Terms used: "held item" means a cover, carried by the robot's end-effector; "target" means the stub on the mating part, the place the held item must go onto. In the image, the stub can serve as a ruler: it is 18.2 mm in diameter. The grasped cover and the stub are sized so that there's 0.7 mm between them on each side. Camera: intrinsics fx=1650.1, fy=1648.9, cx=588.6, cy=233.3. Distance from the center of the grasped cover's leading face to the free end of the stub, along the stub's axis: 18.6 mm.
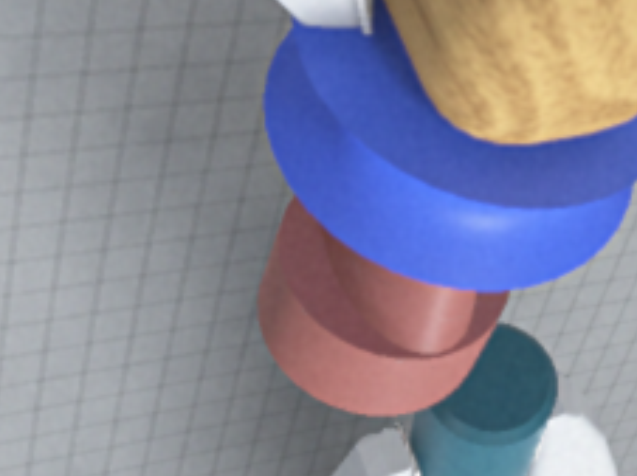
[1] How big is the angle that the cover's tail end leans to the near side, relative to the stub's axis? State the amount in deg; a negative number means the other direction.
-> -7.5
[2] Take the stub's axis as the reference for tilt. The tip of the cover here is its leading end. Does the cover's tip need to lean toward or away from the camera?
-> It needs to lean away from the camera.
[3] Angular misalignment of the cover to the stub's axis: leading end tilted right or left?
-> left
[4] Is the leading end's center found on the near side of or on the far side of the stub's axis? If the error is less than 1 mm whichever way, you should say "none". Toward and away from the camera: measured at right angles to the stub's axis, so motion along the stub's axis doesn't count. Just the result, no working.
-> near side
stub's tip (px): (492, 378)
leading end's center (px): (370, 315)
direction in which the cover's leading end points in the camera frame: [-0.33, 0.54, 0.77]
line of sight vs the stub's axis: 24.3°
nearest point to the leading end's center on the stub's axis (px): (511, 318)
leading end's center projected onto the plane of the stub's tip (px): (361, 376)
